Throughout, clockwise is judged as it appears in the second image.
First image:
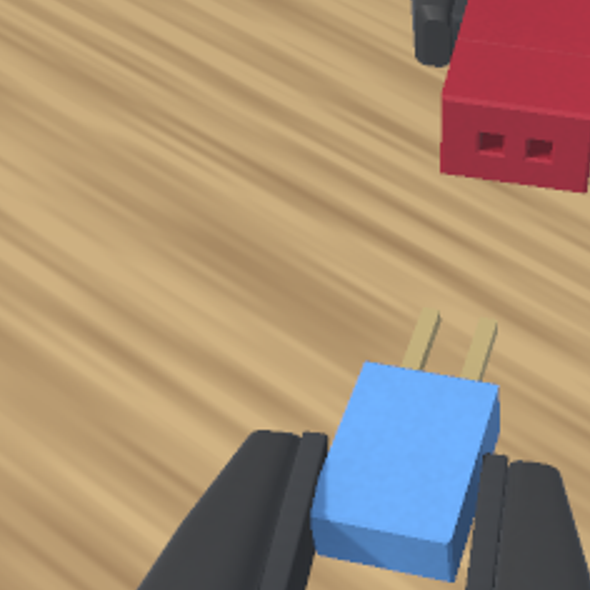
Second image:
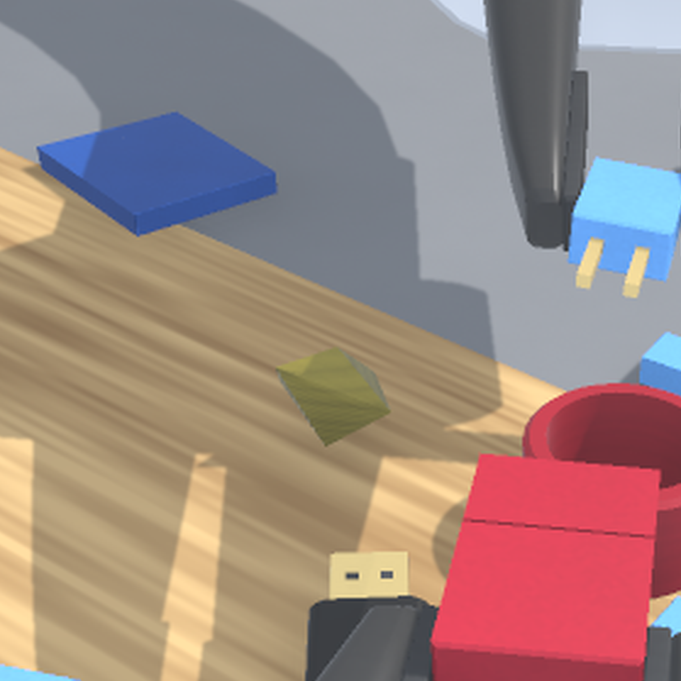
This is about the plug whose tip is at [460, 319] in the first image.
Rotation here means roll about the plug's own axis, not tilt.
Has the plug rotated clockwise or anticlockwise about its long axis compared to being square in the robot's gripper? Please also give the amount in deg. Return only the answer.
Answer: Clockwise, 5°
